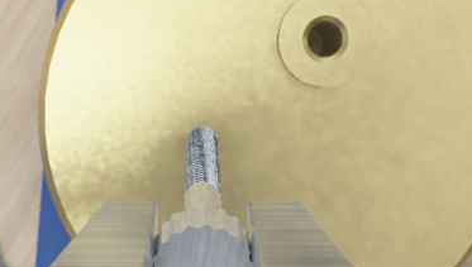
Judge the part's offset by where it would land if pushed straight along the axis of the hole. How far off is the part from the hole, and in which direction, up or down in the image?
15.6 mm down
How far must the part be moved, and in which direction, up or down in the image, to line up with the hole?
15.6 mm up
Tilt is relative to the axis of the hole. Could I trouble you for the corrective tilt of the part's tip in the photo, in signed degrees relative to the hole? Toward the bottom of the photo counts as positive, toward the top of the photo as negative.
+19°
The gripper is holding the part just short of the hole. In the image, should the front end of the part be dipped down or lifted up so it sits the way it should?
down
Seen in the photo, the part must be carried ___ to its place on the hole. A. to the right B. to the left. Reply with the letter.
A
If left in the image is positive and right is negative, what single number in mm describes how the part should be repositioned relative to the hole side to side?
-19.6 mm
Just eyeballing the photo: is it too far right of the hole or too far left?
It's too far left.
